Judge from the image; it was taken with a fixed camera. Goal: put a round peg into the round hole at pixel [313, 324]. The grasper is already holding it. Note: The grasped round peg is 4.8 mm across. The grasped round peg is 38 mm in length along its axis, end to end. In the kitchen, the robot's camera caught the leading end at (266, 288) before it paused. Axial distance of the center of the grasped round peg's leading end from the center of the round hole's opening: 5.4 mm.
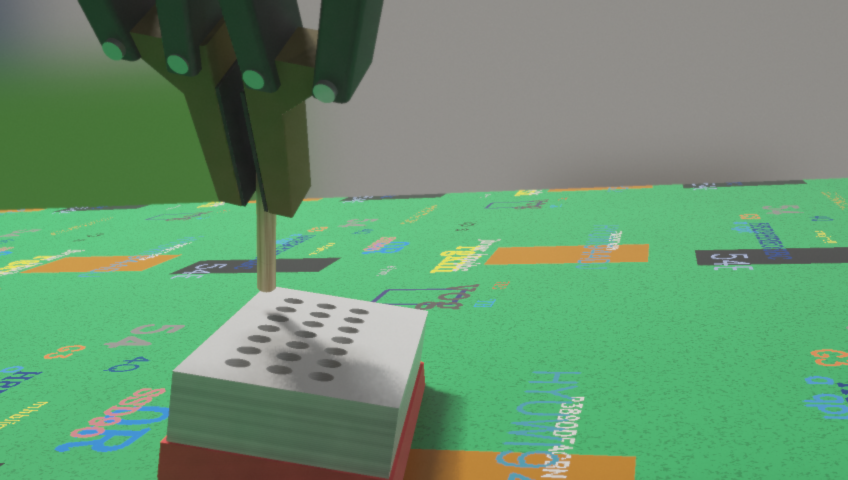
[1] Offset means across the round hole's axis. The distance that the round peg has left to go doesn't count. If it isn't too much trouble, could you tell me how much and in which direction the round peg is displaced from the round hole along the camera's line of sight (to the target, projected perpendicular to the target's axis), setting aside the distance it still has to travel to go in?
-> 9.1 mm away from the camera

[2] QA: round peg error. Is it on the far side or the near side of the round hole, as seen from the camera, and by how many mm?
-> Far side, 9.1 mm

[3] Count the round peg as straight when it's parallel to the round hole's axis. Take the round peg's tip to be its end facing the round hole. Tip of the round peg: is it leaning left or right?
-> Right.

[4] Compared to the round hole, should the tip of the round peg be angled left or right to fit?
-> Left.

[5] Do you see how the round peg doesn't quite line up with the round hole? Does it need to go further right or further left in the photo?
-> It needs to go further right.

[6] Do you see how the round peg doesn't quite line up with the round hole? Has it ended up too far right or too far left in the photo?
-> It's ended up too far left.

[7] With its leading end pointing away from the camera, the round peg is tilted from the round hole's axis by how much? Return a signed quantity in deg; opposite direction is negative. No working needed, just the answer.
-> 19

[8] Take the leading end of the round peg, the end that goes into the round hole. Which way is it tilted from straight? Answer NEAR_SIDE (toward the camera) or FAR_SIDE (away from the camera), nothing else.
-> FAR_SIDE
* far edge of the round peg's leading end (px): (267, 284)
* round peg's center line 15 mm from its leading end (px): (266, 238)
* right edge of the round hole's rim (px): (324, 325)
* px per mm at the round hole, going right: 4.0
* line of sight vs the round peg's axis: 56 deg
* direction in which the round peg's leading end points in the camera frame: [-0.08, 0.86, 0.51]
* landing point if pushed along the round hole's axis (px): (264, 308)
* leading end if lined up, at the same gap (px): (315, 303)
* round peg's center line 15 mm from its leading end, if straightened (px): (273, 231)
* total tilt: 20 deg
